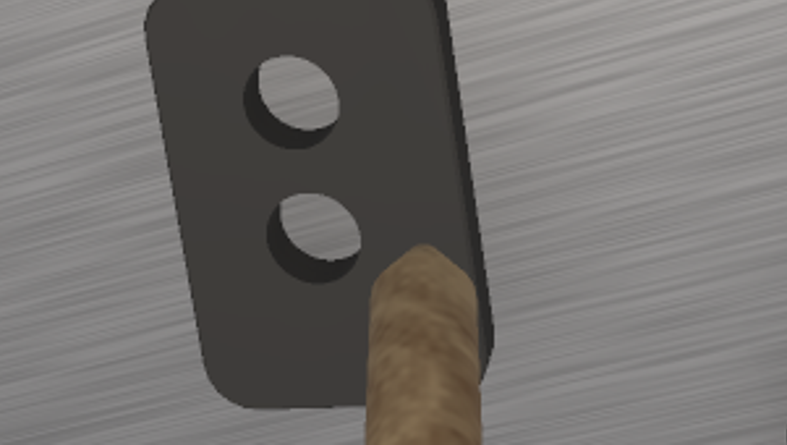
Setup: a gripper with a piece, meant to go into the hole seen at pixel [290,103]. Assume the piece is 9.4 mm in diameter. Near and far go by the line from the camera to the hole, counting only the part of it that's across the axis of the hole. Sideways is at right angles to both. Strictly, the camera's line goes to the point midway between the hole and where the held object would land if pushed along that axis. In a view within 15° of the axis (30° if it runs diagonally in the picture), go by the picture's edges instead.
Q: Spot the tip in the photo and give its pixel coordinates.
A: (423, 258)
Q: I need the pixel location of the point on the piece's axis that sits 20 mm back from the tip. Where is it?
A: (423, 417)
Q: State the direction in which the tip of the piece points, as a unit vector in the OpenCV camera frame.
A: [0.00, -0.42, 0.91]
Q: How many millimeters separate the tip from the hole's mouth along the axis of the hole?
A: 12 mm
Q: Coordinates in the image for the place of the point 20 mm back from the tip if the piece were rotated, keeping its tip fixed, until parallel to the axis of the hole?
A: (376, 369)
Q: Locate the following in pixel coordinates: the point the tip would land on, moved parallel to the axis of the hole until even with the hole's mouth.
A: (446, 205)
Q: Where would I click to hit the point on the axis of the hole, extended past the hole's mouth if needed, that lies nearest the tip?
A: (257, 149)
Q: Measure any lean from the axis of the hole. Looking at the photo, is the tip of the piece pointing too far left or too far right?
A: It's pointing too far left.
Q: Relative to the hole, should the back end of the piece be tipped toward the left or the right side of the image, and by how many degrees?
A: Toward the left side, 15 degrees
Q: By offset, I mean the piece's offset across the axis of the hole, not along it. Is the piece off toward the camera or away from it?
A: away
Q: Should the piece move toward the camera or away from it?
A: toward
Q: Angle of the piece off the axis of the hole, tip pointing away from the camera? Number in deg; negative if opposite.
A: -6
